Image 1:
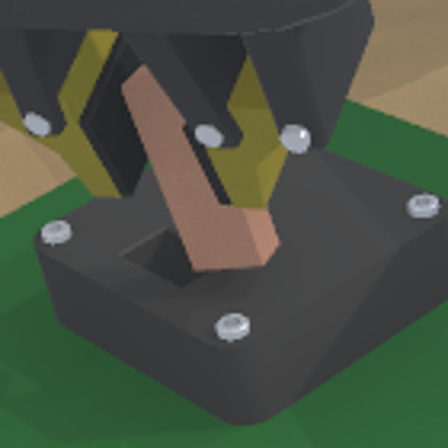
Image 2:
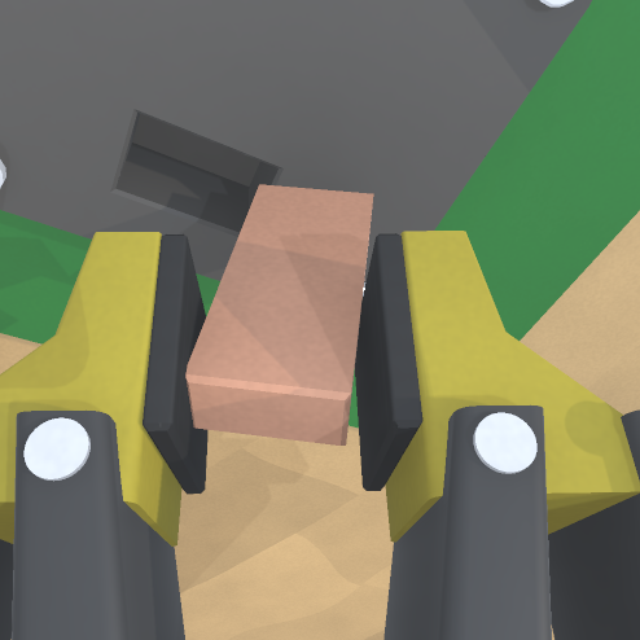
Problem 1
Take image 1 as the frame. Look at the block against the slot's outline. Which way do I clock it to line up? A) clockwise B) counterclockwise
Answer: A
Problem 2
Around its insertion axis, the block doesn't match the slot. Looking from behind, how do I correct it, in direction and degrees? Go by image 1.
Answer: Clockwise by 24°
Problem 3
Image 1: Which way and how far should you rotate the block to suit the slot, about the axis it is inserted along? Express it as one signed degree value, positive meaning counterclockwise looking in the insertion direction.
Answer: -24°
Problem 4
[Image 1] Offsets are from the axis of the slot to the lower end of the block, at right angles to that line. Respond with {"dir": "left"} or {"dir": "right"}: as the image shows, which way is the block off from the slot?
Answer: {"dir": "right"}
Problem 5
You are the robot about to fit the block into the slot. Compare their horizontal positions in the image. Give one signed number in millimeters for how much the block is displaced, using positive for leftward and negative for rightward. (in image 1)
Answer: -11.8 mm
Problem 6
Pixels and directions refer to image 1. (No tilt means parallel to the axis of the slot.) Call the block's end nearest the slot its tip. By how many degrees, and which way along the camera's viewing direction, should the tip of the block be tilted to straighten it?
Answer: 6° away from the camera
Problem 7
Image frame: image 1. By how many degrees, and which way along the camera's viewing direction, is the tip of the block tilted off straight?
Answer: 6° toward the camera
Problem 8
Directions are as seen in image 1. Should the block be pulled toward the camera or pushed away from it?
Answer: pushed
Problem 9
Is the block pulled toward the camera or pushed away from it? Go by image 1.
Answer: pulled
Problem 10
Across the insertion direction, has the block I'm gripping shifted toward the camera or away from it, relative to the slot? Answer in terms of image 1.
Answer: It has shifted toward the camera.
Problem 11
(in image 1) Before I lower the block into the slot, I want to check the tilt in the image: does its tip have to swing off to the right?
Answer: No
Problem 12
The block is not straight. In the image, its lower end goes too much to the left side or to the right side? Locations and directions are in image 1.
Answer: right
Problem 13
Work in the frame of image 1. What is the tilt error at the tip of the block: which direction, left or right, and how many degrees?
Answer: Right, 9°
